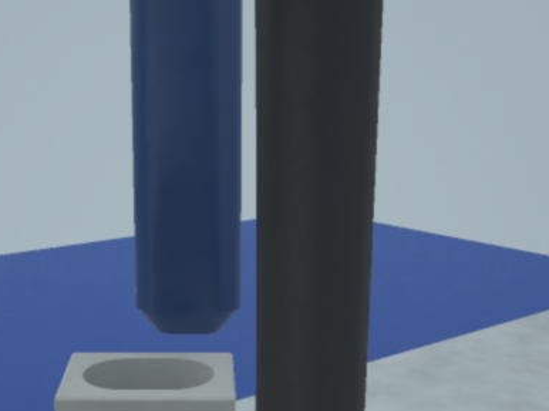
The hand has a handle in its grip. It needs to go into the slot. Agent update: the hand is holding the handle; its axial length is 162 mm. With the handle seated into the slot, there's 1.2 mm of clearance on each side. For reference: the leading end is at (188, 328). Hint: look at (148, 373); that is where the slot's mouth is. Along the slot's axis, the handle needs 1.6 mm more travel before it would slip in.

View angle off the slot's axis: 68°
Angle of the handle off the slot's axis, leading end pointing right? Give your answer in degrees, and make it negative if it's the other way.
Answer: 0
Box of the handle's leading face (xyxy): [157, 323, 219, 334]
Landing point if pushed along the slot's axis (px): (188, 338)
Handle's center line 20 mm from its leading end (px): (187, 203)
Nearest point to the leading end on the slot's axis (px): (148, 363)
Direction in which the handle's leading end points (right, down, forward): [0.00, 0.97, 0.22]
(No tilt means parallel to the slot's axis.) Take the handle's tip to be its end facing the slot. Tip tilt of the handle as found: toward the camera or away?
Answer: As found, the tip is tilted 2° toward the camera.
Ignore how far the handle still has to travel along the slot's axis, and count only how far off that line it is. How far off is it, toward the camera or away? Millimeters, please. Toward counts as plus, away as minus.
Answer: -14.7 mm
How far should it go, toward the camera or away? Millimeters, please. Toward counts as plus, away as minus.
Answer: +14.7 mm
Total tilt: 2°
